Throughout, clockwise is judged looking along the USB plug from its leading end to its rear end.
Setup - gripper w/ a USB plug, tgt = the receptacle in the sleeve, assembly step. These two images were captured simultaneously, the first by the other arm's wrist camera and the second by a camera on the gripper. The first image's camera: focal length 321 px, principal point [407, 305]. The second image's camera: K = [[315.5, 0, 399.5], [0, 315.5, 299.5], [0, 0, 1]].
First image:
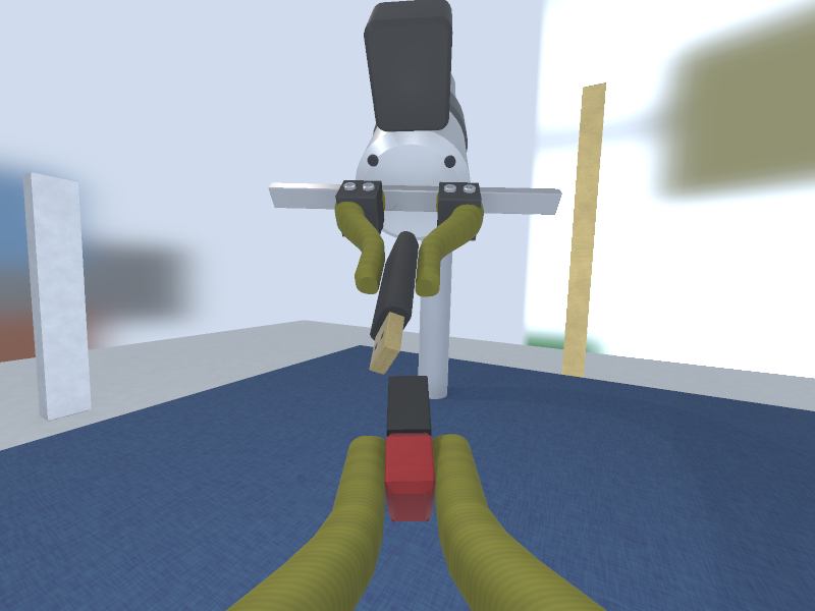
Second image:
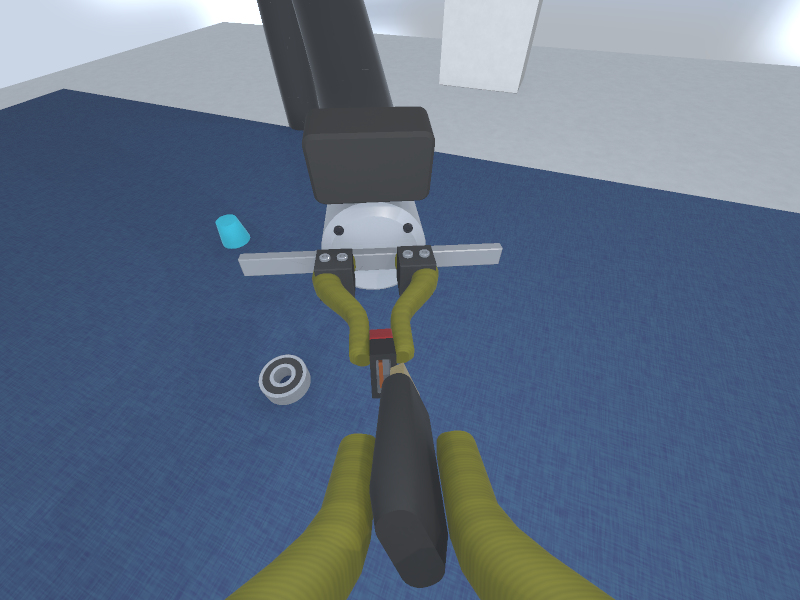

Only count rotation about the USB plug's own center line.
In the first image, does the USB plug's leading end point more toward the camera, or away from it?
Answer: toward

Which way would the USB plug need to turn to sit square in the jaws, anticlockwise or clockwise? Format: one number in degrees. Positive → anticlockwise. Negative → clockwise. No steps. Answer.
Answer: 23

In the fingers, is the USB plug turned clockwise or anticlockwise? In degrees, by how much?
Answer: clockwise, 23°
